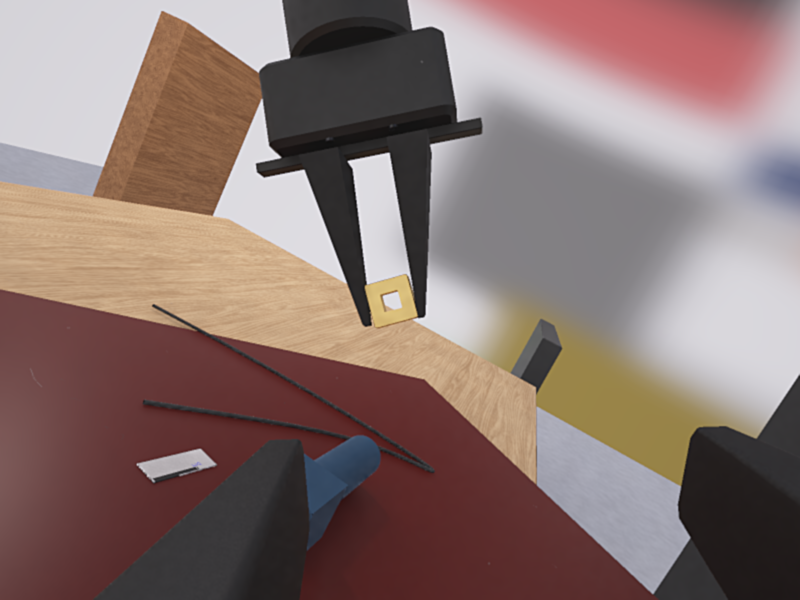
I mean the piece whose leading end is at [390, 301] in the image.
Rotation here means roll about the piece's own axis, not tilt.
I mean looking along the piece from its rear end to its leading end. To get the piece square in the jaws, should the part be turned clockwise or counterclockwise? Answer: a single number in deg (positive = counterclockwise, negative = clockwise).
6.0
